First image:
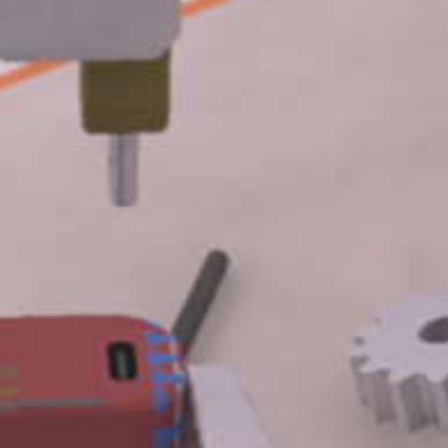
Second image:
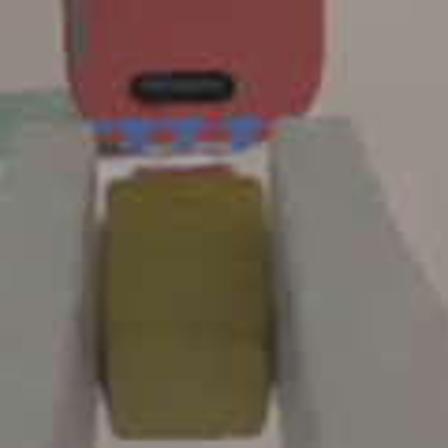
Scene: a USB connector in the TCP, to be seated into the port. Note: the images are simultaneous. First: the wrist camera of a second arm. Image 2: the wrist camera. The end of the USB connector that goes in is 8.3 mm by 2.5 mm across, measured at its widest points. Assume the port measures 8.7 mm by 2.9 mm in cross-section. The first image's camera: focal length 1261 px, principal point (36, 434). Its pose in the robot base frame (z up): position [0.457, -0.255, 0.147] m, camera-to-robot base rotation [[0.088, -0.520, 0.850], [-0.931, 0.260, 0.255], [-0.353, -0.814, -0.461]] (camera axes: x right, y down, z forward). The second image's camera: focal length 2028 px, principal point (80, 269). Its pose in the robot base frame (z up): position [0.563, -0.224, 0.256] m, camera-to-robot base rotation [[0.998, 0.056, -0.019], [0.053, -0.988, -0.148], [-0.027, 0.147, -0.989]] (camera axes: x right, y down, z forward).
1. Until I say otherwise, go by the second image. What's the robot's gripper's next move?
It's lined up and straight, so guide it straight in.
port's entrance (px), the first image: (122, 360)
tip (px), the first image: (122, 191)
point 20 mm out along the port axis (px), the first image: (122, 164)
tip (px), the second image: (183, 179)
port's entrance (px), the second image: (181, 88)
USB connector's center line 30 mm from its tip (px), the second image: (187, 392)
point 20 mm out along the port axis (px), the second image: (183, 194)
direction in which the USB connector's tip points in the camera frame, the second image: [0.04, -0.46, 0.89]
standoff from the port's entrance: 17.4 mm
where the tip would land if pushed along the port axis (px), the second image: (181, 88)
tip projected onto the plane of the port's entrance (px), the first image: (122, 360)

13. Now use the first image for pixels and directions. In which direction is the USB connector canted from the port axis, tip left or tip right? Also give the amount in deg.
0 degrees
